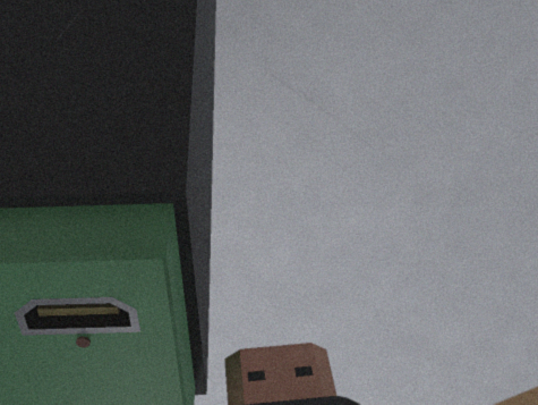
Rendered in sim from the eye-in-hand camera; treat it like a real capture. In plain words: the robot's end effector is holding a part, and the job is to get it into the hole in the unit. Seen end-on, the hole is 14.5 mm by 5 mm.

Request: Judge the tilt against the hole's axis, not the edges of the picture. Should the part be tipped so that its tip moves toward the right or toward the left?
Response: Its tip should move toward the right.

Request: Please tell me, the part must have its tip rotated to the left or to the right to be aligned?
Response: To the right.

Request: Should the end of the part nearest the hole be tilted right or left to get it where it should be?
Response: right

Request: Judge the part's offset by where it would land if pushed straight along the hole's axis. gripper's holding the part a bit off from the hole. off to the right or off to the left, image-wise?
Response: to the right

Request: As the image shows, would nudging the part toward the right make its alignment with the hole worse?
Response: Yes

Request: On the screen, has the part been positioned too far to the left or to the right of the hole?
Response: It has been positioned too far to the right.

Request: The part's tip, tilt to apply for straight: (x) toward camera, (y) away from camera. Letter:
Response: y

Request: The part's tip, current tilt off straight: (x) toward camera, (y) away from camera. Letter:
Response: x
